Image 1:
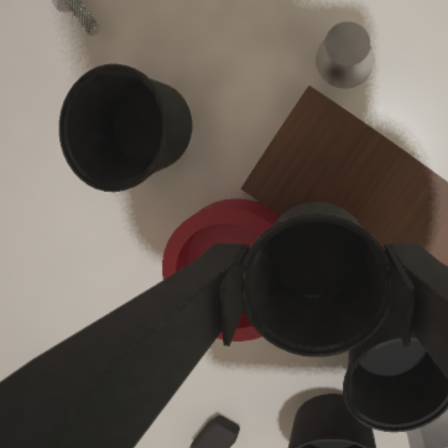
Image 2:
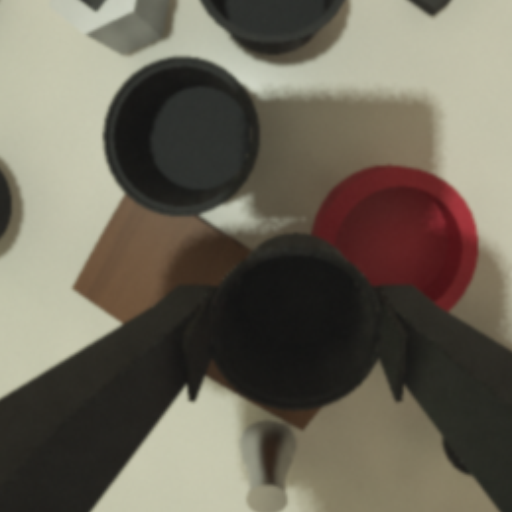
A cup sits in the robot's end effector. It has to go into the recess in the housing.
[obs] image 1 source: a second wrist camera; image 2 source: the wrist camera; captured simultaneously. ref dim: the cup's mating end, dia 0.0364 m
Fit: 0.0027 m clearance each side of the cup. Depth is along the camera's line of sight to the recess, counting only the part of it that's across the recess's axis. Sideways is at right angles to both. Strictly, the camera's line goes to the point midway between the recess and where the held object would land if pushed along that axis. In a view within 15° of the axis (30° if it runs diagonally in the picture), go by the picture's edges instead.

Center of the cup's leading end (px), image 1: [316, 252]
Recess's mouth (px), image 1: [228, 278]
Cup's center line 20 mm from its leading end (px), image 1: [316, 271]
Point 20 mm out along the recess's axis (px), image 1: [214, 299]
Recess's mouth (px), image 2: [400, 253]
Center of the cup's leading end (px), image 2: [295, 290]
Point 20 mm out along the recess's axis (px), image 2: [417, 269]
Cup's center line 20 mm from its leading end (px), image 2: [295, 312]
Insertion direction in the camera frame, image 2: [-0.04, -0.14, 0.99]
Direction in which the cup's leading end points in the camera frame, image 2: [0.00, -0.14, 0.99]
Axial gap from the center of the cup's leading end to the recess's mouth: 0.9 mm
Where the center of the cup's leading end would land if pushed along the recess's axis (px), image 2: [295, 290]
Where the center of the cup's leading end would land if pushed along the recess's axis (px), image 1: [316, 251]
